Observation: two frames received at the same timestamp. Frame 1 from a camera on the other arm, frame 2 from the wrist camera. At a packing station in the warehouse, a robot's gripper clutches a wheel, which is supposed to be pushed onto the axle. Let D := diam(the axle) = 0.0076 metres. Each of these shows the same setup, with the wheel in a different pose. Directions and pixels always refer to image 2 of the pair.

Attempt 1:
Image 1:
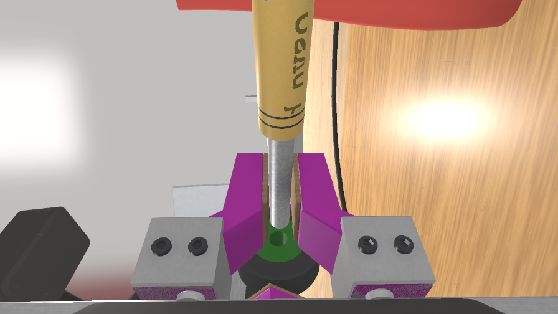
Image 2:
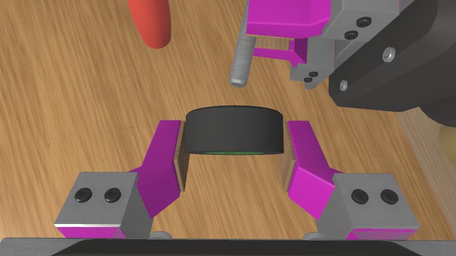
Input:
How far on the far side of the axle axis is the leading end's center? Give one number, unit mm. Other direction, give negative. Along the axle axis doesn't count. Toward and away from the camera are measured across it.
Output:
-0.5

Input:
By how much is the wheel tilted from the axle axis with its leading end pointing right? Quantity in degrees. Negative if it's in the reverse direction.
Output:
-12
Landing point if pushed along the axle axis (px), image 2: [240, 85]
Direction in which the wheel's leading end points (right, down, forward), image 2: [0.00, -0.99, 0.14]

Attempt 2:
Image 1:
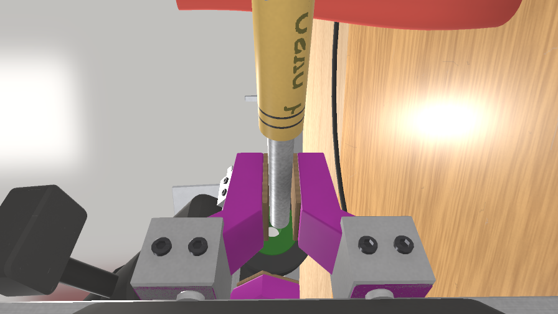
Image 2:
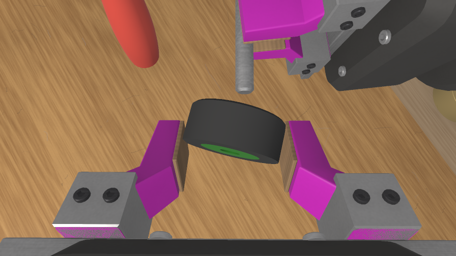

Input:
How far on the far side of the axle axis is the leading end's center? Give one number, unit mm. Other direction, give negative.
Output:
-3.2

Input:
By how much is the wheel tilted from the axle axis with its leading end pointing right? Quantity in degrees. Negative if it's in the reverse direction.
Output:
13
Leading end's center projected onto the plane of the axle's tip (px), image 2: [238, 90]
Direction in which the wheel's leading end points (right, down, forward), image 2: [0.24, -0.95, 0.19]

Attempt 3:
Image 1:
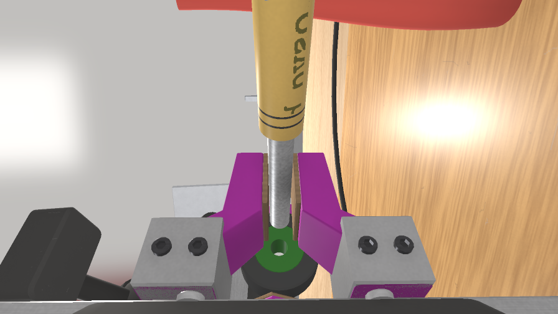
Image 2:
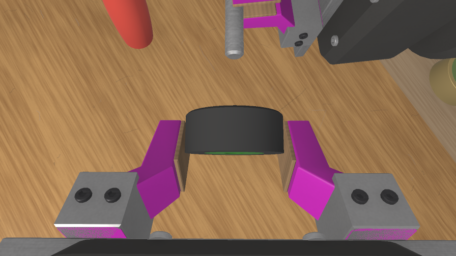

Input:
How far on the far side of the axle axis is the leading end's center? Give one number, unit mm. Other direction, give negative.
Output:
0.0

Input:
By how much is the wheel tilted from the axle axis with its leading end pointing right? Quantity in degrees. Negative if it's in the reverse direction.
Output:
0
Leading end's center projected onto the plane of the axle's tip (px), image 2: [234, 56]
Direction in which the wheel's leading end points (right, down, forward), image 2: [0.00, -0.99, 0.14]
